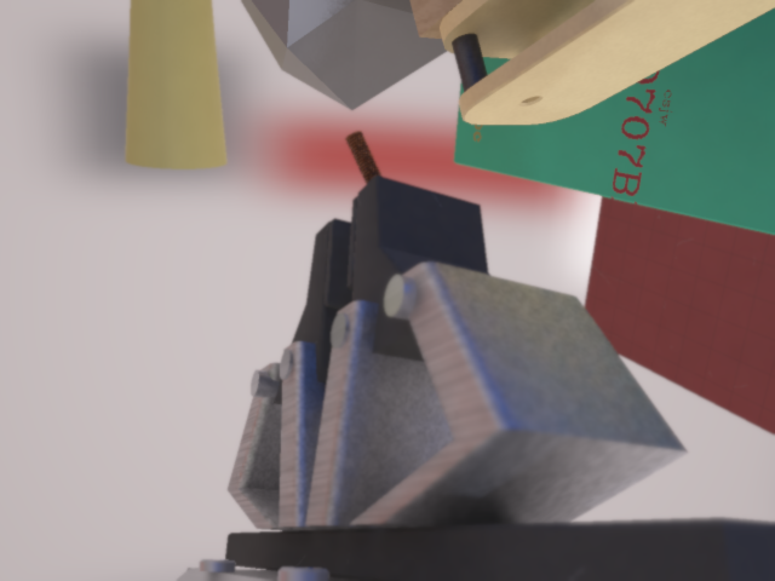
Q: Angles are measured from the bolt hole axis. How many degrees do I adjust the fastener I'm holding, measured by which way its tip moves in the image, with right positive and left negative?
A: 11°
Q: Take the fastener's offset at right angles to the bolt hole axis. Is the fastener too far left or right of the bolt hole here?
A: left
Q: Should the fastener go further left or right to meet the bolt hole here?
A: right
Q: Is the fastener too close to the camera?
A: Yes.
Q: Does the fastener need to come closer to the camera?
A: No.
